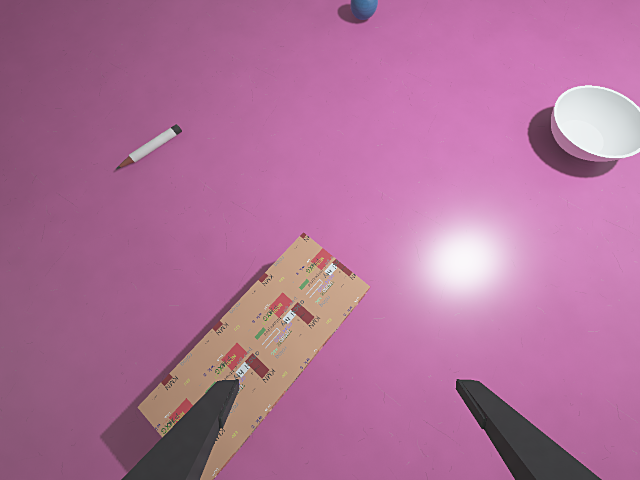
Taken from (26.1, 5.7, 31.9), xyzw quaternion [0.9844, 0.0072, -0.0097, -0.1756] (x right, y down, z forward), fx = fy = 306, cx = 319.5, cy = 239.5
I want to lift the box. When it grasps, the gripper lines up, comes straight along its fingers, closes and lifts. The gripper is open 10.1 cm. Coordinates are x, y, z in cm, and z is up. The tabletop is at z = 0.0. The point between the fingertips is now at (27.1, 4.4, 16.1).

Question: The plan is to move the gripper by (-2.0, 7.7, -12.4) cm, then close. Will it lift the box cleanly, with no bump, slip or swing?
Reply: No.

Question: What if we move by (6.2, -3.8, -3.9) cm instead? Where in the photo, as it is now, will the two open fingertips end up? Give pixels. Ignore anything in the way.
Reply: (364, 456) and (553, 457)

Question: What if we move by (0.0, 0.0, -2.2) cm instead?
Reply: (250, 379) and (439, 379)
